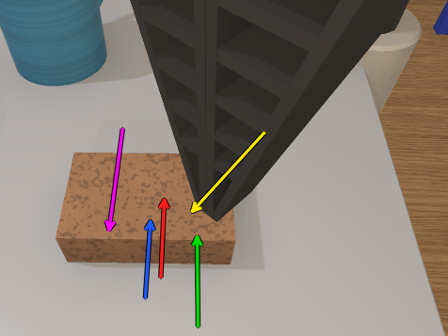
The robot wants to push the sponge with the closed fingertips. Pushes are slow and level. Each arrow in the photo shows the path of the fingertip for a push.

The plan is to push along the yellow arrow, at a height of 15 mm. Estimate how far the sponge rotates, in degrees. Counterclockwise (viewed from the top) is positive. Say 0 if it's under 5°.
-19
